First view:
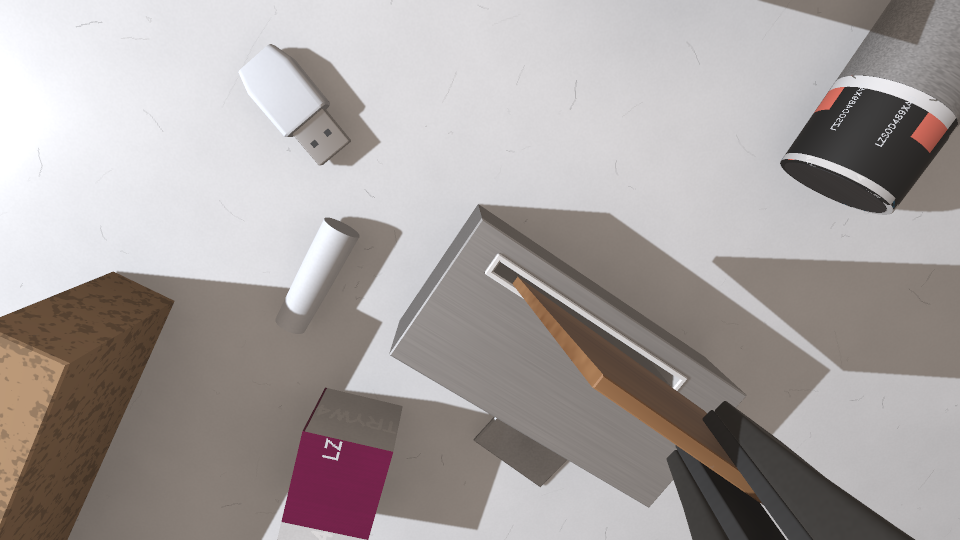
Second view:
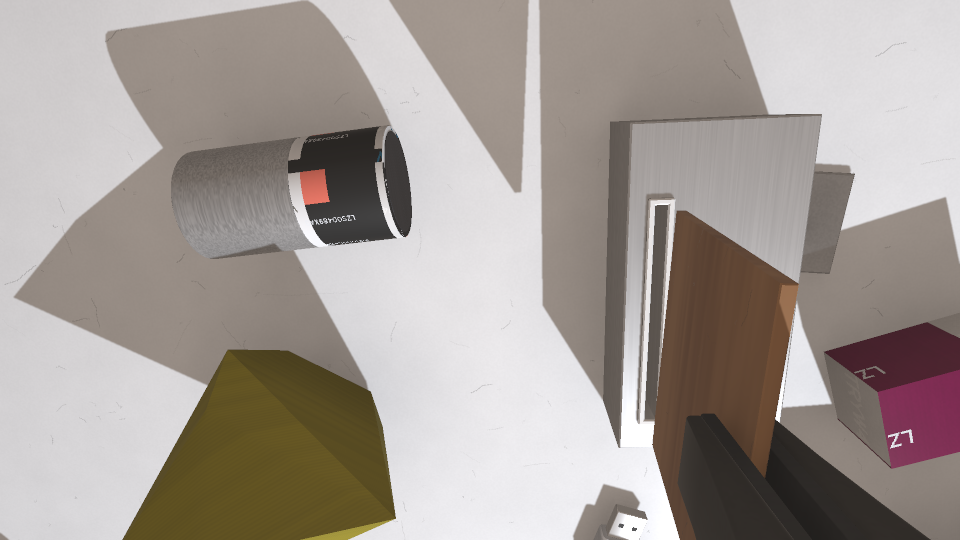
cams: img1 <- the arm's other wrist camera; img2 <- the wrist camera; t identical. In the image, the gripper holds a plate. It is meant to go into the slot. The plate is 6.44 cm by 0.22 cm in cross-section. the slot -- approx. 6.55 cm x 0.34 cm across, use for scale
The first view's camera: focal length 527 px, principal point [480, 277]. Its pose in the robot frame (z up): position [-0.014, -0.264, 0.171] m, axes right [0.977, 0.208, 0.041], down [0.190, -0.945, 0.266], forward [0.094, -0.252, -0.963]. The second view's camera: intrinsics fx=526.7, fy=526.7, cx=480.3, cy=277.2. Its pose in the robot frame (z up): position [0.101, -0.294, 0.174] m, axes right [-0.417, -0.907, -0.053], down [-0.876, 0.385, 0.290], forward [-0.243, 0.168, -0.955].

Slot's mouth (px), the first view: [590, 328]
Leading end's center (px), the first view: [612, 349]
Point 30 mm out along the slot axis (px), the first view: [621, 374]
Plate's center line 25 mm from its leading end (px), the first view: [653, 389]
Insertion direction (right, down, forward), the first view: [-0.04, -0.27, 0.96]
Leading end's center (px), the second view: [667, 335]
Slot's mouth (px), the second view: [655, 319]
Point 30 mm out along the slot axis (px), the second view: [690, 366]
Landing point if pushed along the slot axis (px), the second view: [652, 313]
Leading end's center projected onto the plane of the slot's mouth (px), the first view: [597, 328]
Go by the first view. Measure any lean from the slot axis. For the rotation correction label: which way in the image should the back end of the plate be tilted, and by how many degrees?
Left, 4°
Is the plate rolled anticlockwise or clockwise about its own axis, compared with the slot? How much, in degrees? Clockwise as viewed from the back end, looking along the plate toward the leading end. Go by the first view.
3° clockwise
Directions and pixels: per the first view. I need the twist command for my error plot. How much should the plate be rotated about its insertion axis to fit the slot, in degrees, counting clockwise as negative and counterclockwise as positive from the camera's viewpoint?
3°
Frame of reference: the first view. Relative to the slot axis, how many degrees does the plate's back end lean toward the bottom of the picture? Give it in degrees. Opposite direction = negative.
-4
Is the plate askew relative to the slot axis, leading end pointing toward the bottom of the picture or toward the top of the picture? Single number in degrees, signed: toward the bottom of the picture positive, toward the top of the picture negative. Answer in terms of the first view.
4
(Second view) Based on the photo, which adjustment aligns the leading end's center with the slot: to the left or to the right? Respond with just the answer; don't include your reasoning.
Right
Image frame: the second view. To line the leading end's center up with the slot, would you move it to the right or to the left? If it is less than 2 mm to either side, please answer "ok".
ok
